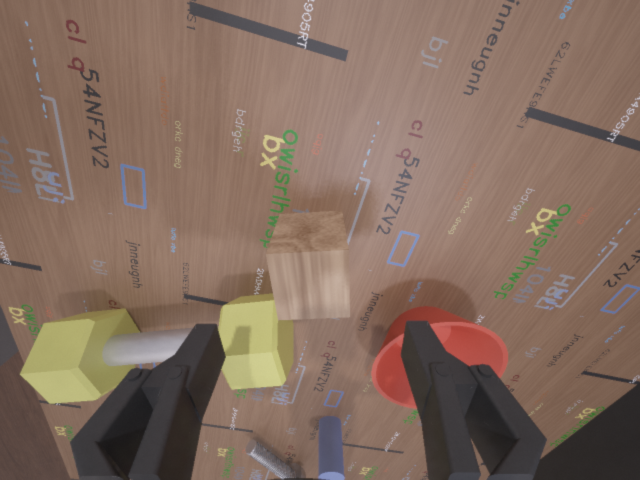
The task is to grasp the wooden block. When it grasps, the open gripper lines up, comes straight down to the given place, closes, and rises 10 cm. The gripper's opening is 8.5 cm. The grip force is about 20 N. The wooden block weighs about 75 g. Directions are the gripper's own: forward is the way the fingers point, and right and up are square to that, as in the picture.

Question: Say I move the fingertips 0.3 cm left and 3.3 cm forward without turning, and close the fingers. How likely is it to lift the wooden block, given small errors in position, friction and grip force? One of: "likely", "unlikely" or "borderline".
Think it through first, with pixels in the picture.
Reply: Open fingertips: [234, 295] and [382, 292]
Their height above the table: 6.0 cm
Way in: clear.
Between the pads: nothing. They close 0.4 cm short of it.
Answer: unlikely

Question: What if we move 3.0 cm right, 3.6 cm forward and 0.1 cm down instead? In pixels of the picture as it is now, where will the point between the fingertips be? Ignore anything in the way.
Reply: [364, 290]

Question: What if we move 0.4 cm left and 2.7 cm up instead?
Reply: [300, 295]

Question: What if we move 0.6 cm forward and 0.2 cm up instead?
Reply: [311, 327]

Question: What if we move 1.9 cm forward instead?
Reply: [312, 311]

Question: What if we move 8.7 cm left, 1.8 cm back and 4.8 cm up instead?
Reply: [41, 285]

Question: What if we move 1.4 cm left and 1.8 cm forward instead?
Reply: [286, 312]

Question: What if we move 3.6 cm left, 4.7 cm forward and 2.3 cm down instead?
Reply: [261, 309]

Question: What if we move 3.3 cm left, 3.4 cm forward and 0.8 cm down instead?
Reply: [257, 305]
